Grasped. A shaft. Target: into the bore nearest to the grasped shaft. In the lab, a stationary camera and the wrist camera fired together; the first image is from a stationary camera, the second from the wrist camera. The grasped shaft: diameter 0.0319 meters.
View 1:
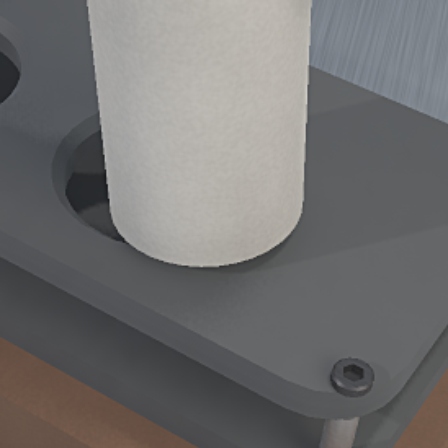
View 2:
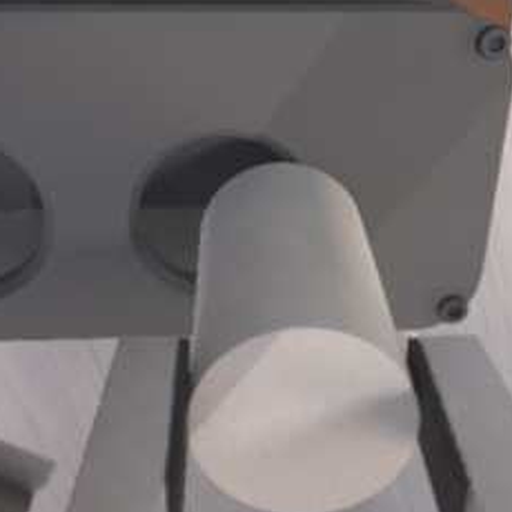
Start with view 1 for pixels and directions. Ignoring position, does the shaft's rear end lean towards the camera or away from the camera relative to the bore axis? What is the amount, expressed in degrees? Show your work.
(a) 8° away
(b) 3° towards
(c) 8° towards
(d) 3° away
If it were straight, the shaft would be seen about 47° from end-on
It's seen about 50° from end-on
Its rear end leans 50 - 47 = 3° away from the camera, so its tip points towards the camera
Answer: d

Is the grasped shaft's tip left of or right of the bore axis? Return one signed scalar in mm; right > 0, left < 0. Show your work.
Tip at (206, 201), bore at (160, 170)
Gap along the axis ≈ 1.8 mm
Pushed straight in, it lands at (205, 209)
Its miss has a component of 47.2 px right
Scale that way ≈ 5.9 px/mm
Offset = 47.2 / 5.9 = 8.0 mm
Answer: +8.0

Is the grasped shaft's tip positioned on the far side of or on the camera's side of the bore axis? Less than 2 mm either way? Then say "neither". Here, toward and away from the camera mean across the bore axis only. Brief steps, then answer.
View 1: tip at (206, 201), bore at (160, 170)
View 2: tip at (280, 237), bore at (222, 218)
Let g be the gap along the axis, d the offset away from view 1's camera, and s the offset to the right in view 1
s ≈ 8.0 mm
In view 1 it looks -4.8 mm out along the axis: 0.75 g + 0.66 d - 0.02 s = -4.8
In view 2 it looks 6.1 mm out along the axis: 0.44 g - 0.85 d - 0.29 s = 6.1
Solving: g = 1.7 mm, d = -9.0 mm
Answer: Camera's side
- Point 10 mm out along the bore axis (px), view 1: (162, 124)
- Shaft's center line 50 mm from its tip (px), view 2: (298, 389)
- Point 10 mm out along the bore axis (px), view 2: (227, 241)
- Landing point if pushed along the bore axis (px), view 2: (279, 233)

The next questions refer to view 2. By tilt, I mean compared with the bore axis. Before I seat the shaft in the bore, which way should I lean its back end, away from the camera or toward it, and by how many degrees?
Away from the camera, by 2 degrees.

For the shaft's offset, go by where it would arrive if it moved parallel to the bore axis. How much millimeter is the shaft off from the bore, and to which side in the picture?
10.1 mm to the right

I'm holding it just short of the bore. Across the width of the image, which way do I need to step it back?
To the left.
